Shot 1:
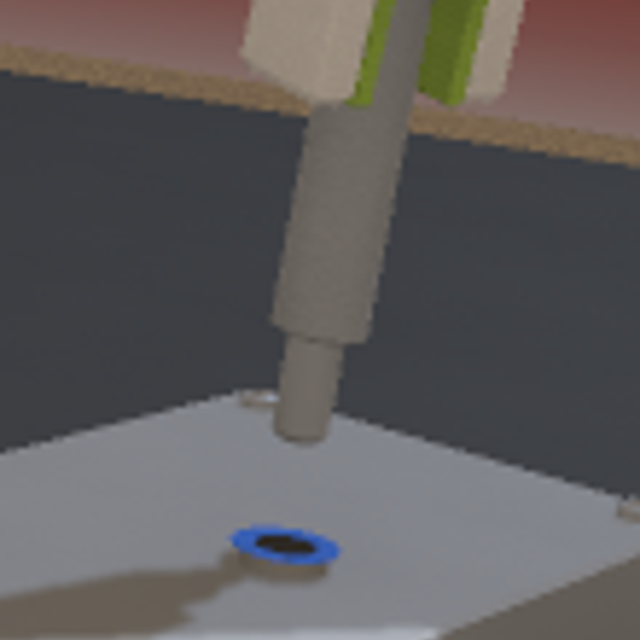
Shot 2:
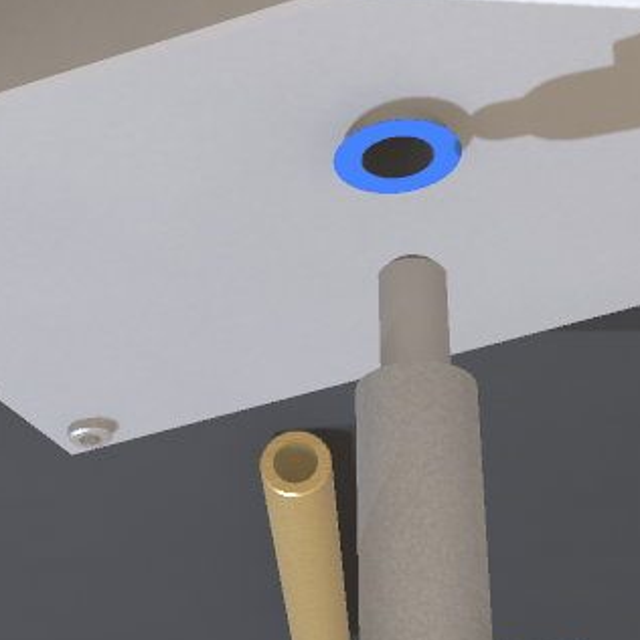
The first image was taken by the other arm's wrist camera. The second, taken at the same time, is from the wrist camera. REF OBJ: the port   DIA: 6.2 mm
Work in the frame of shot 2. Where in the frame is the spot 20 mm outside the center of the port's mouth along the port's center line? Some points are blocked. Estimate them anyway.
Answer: [425, 367]

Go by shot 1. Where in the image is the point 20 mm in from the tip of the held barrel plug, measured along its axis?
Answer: [336, 238]

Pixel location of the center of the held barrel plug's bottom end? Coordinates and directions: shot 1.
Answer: [297, 439]

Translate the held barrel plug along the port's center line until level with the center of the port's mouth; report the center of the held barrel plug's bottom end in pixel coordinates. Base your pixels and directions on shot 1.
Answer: [284, 544]

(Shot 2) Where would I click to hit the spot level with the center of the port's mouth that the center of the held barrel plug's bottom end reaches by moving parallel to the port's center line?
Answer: [397, 159]

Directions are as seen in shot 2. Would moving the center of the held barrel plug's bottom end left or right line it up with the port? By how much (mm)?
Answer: 0.0 mm

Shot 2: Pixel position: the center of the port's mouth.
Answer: [397, 157]

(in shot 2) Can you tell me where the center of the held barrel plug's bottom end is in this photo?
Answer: [411, 266]

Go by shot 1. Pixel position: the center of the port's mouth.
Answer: [285, 545]

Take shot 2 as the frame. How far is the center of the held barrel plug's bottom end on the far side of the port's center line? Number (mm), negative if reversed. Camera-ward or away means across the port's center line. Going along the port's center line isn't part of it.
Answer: 0.3

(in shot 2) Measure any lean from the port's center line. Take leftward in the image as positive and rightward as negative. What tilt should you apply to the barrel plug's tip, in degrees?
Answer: 5°
